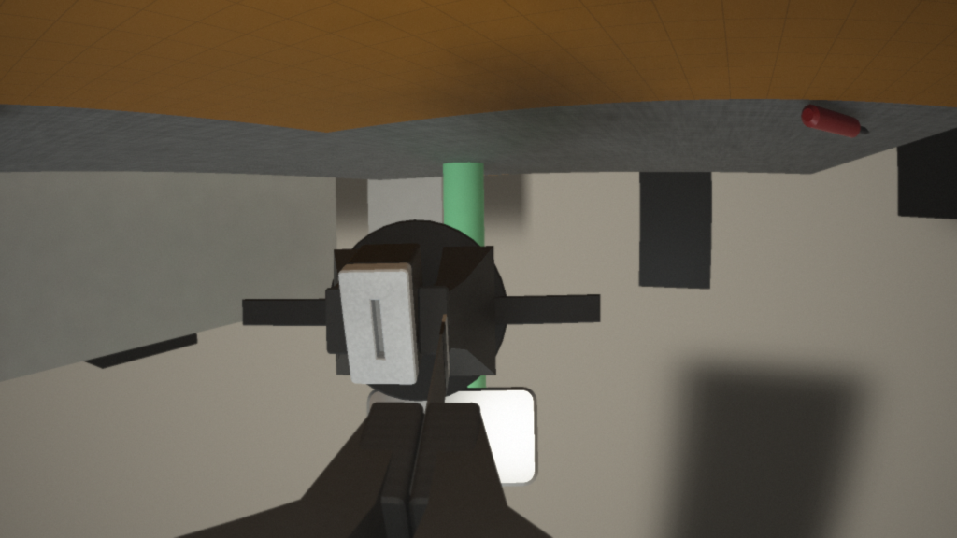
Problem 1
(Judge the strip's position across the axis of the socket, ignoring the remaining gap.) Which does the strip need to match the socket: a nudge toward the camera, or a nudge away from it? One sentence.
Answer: It needs a nudge away from the camera.
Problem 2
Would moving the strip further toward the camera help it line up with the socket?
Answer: No
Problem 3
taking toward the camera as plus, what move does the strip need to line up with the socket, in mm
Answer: -5.6 mm
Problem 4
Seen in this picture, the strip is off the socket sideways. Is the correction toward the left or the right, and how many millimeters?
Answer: Toward the left, 15.0 mm
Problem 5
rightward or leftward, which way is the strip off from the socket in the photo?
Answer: rightward
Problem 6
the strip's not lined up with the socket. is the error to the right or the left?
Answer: to the right
